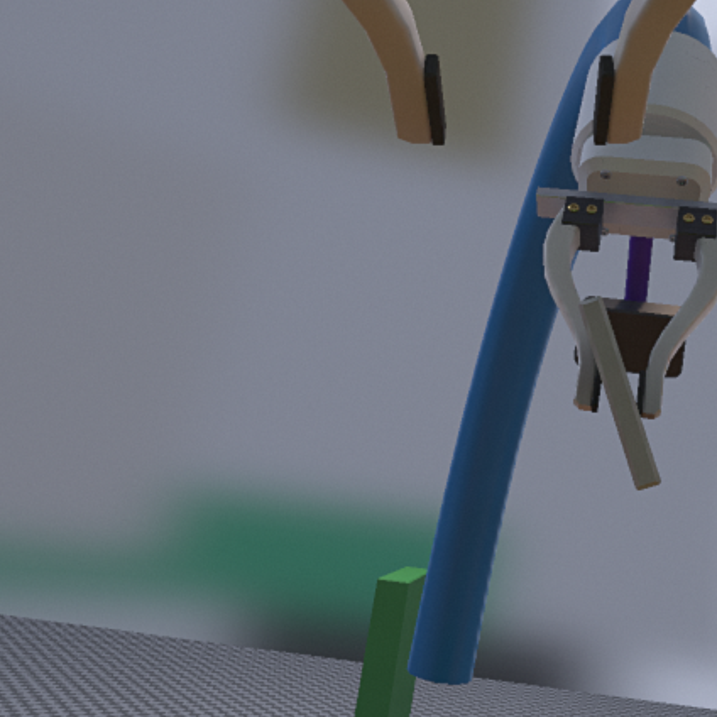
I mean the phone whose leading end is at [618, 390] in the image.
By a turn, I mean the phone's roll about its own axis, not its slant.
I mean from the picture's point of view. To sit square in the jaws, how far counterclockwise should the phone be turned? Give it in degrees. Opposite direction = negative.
-24

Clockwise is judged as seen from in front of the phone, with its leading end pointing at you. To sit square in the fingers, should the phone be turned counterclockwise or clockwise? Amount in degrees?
24° clockwise
